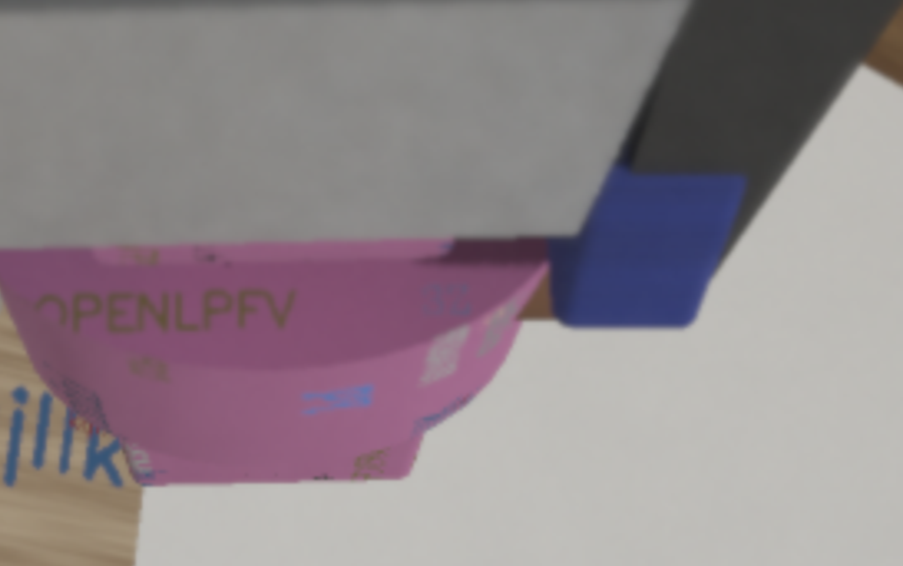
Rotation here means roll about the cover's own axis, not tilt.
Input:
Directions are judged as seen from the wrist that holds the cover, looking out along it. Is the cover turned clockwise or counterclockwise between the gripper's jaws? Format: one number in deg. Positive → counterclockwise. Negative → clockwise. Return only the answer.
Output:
+2

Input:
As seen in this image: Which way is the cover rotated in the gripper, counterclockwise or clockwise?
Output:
Counterclockwise
